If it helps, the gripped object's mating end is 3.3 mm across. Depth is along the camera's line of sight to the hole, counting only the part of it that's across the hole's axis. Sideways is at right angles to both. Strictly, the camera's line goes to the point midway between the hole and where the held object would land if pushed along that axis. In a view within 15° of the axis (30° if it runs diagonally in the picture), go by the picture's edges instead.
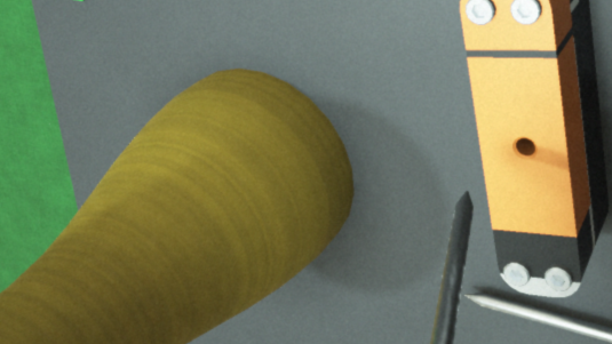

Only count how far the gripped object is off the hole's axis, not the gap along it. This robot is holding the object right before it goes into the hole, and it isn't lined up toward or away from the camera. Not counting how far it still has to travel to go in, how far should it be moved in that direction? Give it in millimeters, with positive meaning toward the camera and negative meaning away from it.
+2 mm
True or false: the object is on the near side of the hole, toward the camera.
False
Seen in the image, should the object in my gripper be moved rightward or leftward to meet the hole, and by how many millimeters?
Rightward, 5 mm
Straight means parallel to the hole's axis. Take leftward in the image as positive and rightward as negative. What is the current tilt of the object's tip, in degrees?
14°
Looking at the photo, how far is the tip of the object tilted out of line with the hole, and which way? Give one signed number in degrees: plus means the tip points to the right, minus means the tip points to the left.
-14°
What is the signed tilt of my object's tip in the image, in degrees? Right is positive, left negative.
-14°
